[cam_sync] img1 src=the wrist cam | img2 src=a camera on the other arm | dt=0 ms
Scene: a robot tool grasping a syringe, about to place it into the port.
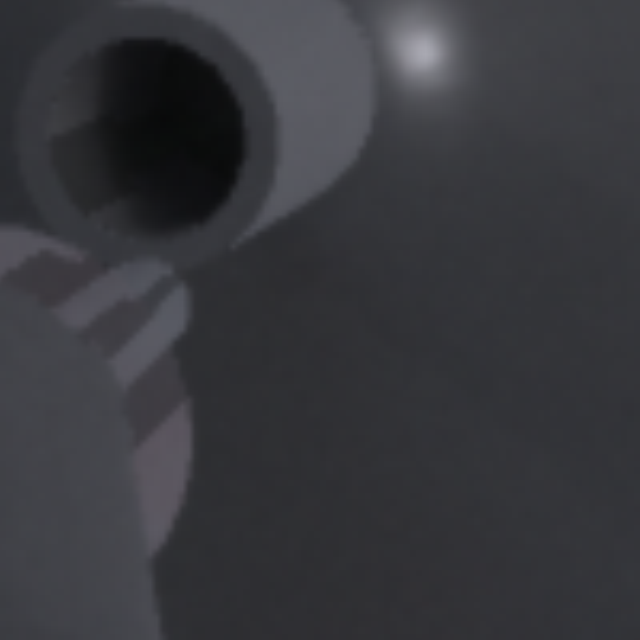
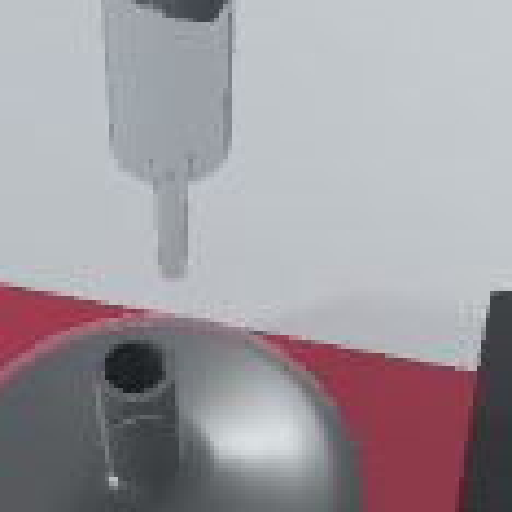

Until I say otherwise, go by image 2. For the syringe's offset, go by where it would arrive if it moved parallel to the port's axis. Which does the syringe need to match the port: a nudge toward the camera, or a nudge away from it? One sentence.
It needs a nudge toward the camera.

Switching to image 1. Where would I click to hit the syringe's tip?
(145, 304)

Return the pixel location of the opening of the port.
(146, 138)

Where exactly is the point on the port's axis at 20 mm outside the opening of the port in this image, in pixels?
(17, 199)

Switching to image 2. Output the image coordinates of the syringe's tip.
(172, 269)

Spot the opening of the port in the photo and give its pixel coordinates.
(135, 367)

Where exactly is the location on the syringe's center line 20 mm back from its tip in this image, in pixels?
(170, 154)

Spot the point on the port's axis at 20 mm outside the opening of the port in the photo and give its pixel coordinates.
(123, 268)

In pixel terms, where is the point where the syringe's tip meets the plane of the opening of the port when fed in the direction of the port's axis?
(179, 358)

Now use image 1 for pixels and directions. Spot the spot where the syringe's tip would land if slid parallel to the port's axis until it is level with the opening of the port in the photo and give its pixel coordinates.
(251, 238)

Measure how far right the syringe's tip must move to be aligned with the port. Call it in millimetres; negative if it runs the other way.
-4.3

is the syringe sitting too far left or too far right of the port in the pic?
too far right
